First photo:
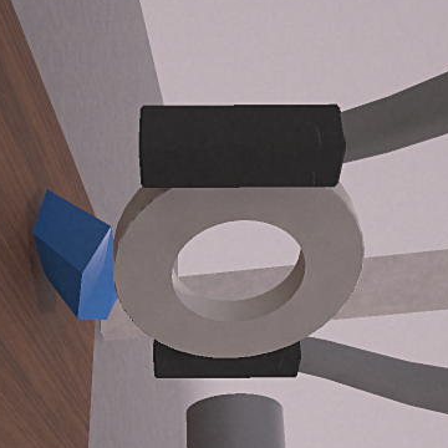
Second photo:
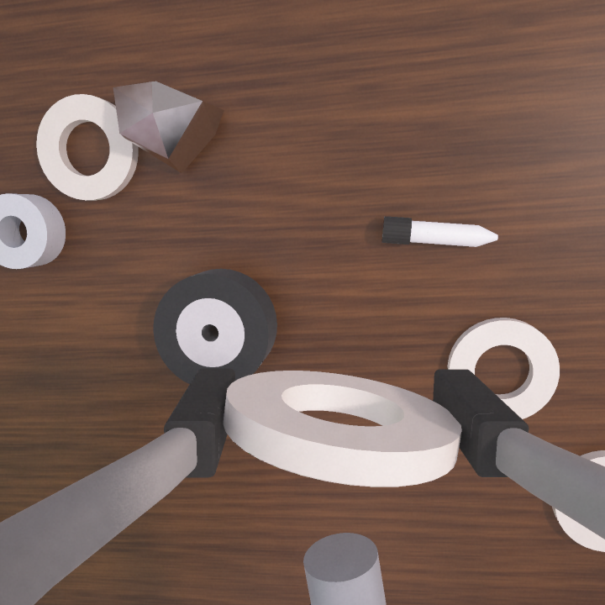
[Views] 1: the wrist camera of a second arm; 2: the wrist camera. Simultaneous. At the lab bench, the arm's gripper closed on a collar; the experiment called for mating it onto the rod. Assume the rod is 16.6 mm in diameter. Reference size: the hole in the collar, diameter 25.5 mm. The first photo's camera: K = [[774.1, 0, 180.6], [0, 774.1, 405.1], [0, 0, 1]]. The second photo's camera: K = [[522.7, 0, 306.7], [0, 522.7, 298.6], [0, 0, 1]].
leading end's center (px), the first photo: [238, 274]
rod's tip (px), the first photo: [234, 411]
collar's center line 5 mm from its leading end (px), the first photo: [236, 257]
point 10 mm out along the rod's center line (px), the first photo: [231, 359]
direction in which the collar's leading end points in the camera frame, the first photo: [0.05, 0.78, -0.62]
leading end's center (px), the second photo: [338, 431]
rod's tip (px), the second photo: [340, 555]
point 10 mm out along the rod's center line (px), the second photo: [333, 514]
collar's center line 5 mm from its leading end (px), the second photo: [341, 408]
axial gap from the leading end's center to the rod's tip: 29.6 mm
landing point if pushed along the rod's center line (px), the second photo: [359, 559]
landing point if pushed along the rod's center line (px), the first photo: [246, 419]

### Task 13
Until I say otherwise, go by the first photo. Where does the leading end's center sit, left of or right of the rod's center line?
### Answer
right

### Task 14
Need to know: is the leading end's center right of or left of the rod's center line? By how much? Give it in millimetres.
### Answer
2.0 mm right

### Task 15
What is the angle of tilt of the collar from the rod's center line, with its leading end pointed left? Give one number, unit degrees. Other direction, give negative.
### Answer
-3

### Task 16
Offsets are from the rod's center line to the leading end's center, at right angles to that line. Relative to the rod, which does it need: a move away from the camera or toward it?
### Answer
toward

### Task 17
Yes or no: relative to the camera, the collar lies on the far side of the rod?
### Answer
Yes

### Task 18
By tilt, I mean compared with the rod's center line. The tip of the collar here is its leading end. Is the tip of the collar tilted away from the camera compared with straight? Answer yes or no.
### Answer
no

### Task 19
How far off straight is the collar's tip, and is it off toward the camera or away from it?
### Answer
17°, toward the camera

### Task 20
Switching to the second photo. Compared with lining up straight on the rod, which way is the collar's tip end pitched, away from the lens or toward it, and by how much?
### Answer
Toward the lens, 2°

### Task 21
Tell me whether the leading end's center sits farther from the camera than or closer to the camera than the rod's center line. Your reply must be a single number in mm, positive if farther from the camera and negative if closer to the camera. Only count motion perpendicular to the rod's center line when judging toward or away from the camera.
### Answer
-2.4
